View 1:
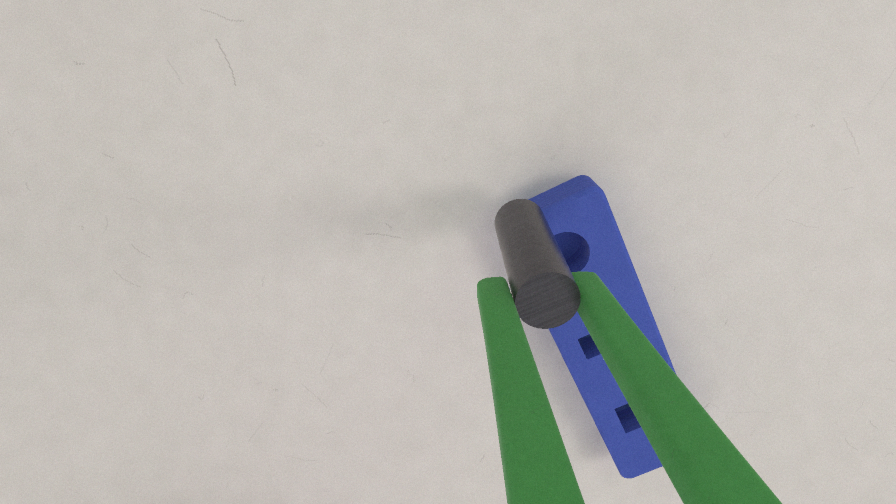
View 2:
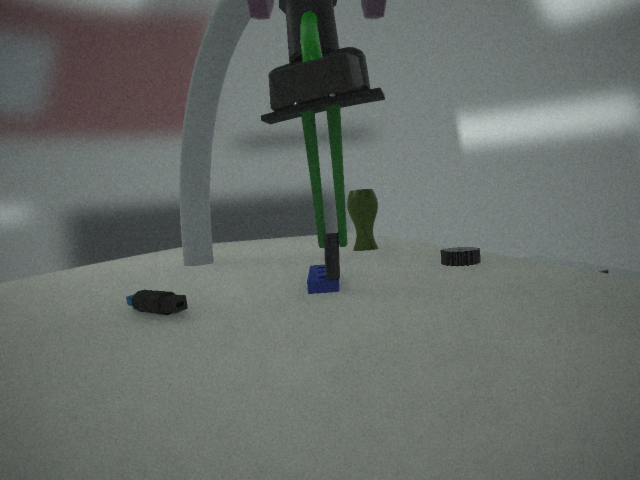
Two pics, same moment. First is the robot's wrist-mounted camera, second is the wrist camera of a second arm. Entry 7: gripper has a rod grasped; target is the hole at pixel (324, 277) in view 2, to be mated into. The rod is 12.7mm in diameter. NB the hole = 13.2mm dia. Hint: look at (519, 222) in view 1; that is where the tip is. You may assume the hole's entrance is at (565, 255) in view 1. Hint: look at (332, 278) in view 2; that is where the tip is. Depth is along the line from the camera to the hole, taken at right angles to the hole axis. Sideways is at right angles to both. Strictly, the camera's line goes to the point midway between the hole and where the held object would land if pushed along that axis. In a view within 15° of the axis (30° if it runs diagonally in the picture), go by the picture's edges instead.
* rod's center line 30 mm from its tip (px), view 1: (539, 279)
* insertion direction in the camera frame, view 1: [-0.05, -0.41, 0.91]
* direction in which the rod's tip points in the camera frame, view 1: [-0.03, -0.44, 0.90]
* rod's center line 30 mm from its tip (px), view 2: (331, 243)
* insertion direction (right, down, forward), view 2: [0.08, 1.00, 0.05]
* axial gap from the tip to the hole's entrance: 1.0 mm
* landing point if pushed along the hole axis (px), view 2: (332, 279)
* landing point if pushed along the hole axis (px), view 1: (518, 220)
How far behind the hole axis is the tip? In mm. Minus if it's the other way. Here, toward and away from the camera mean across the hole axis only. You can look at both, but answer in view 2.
-14.4
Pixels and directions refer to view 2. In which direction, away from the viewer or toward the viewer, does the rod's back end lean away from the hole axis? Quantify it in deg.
away, 1°
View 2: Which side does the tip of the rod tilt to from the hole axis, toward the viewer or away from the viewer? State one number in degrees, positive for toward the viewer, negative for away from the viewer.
+1
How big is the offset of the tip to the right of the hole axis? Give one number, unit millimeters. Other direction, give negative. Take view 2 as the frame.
+7.4
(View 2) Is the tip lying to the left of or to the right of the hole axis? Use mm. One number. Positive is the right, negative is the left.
+7.4
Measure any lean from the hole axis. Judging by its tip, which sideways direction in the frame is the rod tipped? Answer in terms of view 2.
Left
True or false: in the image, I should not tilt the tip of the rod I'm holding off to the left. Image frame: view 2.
True
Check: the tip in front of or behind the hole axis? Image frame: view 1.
in front
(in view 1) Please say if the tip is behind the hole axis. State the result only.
no
